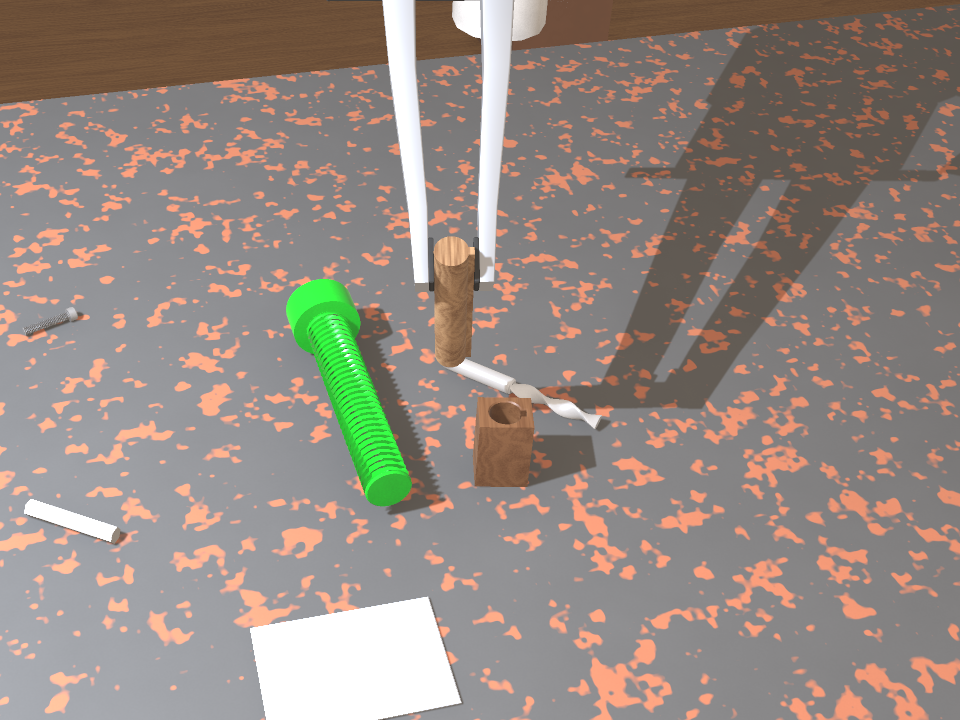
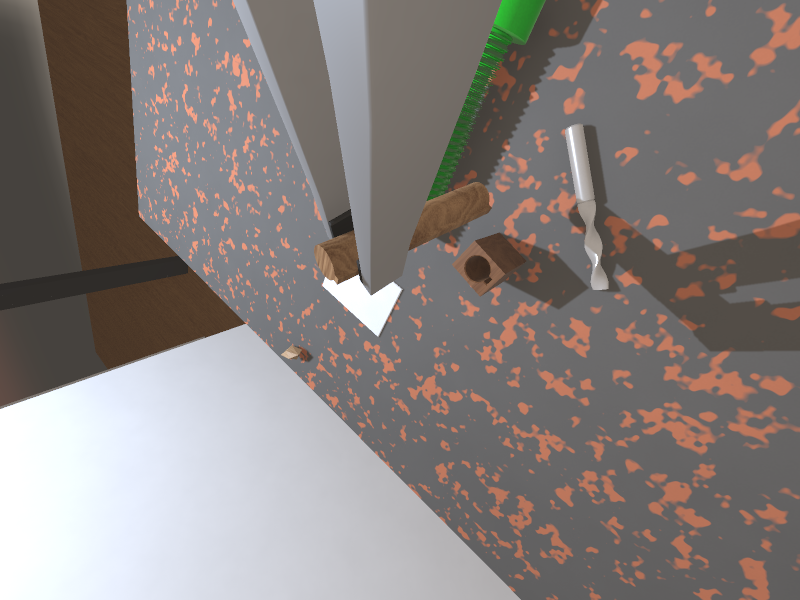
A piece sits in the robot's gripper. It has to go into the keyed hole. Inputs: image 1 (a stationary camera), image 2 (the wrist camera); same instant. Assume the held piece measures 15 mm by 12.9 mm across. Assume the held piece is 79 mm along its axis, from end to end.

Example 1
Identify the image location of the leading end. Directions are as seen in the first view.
[450, 353]
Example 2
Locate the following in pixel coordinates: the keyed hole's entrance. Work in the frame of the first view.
[505, 412]
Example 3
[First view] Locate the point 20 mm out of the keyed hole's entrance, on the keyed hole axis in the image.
[509, 375]
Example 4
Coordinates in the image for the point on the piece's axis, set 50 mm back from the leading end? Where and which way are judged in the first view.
[451, 292]
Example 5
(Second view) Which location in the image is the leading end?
[477, 196]
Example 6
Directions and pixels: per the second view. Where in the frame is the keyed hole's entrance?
[477, 269]
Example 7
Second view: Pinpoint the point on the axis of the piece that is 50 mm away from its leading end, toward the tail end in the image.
[391, 234]
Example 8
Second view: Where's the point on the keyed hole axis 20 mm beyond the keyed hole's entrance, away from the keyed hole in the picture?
[459, 277]
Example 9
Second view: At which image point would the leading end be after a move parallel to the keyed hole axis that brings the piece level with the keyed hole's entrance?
[484, 196]
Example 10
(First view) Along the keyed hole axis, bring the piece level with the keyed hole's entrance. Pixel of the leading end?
[449, 368]
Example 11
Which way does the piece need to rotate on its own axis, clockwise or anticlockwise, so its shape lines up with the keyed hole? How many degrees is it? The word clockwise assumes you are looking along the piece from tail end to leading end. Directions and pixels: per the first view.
0°
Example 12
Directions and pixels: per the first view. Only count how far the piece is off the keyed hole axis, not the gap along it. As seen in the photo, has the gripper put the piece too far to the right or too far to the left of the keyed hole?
It has put it too far to the left.
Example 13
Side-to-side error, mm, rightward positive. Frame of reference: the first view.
-24.8 mm
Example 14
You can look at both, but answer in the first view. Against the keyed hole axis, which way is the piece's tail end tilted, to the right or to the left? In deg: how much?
Left, 1°
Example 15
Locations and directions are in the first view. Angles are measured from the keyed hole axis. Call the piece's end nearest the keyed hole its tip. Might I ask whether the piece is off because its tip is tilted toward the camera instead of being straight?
No
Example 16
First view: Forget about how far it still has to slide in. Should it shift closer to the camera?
Yes
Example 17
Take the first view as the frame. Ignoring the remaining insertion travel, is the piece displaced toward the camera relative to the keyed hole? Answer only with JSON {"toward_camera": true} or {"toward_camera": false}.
{"toward_camera": false}
